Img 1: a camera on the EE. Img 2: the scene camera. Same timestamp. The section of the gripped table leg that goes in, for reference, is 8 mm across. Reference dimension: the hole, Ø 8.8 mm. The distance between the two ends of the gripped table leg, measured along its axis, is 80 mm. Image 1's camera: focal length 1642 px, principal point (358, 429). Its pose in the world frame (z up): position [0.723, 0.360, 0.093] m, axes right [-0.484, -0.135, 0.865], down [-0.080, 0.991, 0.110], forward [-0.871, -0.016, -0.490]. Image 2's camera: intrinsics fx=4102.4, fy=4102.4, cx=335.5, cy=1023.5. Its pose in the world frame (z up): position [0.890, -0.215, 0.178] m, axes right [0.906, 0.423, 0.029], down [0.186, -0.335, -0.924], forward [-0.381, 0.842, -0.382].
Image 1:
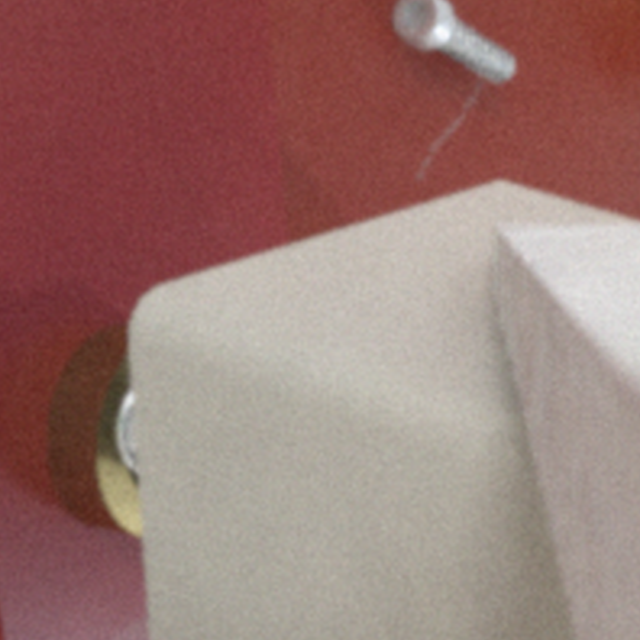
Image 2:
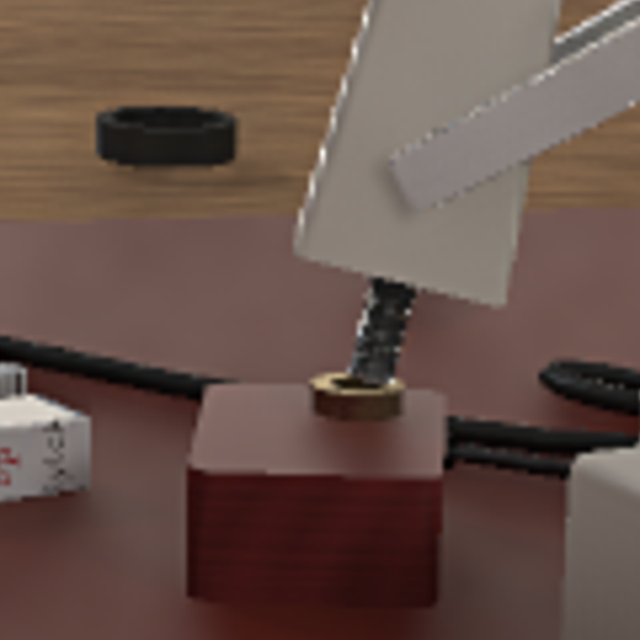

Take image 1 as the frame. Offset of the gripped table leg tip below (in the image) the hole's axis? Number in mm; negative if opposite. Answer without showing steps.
-1
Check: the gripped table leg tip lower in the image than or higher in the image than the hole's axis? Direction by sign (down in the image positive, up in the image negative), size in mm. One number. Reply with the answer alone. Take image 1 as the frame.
-1
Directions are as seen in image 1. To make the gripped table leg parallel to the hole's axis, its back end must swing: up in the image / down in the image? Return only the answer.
Up
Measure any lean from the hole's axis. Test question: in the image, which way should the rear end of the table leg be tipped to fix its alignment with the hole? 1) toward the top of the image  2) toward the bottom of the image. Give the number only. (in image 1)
1
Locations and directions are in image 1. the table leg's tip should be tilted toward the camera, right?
yes
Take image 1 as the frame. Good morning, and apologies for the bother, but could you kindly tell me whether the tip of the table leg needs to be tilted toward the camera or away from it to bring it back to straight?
Toward
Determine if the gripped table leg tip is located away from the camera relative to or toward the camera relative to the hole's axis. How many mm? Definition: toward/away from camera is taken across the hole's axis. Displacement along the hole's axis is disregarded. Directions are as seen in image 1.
Toward, 2 mm
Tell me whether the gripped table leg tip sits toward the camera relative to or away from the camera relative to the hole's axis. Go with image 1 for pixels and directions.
Toward
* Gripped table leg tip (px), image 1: (158, 420)
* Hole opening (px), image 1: (162, 434)
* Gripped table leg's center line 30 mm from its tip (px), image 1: (510, 548)
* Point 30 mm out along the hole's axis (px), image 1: (560, 489)
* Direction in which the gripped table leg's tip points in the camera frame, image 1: [-0.74, -0.25, 0.62]
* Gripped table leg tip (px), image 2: (370, 378)
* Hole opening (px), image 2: (357, 383)
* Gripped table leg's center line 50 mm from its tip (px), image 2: (450, 60)
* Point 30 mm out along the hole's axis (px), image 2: (364, 191)
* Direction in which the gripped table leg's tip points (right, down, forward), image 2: [-0.24, 0.92, 0.31]
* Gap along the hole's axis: 1 mm
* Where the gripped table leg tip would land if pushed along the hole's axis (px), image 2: (369, 386)
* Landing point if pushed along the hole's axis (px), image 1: (143, 418)
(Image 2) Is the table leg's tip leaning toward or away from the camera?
It's leaning toward the camera.
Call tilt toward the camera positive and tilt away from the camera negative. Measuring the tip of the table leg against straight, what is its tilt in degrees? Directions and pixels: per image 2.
+4°
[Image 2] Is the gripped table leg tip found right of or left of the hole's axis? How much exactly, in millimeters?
Right, 2 mm
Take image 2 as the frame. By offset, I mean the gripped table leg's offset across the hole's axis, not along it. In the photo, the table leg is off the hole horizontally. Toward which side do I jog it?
The left side
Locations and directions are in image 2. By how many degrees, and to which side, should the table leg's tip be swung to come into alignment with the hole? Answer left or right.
12 degrees, right
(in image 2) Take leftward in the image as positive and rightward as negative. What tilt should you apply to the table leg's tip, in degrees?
-12°
